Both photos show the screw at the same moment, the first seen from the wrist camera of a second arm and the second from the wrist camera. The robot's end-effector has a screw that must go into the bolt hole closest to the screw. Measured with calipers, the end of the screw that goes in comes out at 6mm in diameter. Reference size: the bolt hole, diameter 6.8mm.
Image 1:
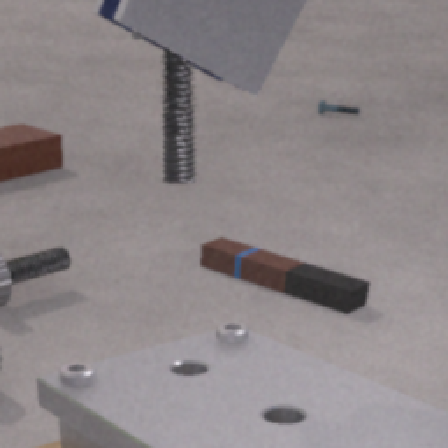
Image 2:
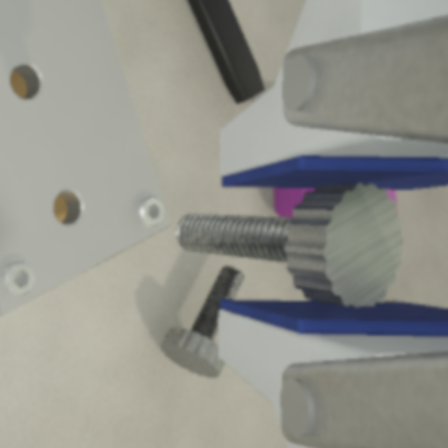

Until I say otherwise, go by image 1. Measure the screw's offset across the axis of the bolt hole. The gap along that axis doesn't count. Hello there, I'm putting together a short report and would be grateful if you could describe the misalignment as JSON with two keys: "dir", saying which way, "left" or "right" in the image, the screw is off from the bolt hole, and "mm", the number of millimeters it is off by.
{"dir": "left", "mm": 1.3}
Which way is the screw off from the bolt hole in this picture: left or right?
left
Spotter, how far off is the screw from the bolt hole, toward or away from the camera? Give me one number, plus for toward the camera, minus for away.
-4.8 mm
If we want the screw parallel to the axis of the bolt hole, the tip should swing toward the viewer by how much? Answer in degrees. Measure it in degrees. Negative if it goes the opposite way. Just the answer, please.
-4
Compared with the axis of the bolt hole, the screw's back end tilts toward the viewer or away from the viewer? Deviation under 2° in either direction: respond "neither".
Away
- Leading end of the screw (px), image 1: [179, 182]
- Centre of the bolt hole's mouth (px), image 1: [189, 367]
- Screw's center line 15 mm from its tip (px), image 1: [178, 84]
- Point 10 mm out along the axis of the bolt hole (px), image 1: [188, 314]
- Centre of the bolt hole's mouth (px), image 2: [68, 207]
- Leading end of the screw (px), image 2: [189, 232]
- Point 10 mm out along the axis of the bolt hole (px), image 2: [100, 205]
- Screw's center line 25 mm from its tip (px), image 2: [353, 245]
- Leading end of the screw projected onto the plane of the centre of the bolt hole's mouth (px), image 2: [69, 232]
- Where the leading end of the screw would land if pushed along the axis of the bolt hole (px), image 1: [182, 358]
